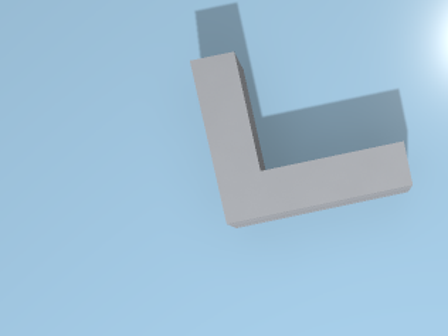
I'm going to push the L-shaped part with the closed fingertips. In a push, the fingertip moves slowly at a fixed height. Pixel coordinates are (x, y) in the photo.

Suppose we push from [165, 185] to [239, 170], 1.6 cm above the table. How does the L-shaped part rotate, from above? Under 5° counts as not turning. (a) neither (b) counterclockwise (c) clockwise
a

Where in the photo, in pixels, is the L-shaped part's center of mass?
[283, 162]

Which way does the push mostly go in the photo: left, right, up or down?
right
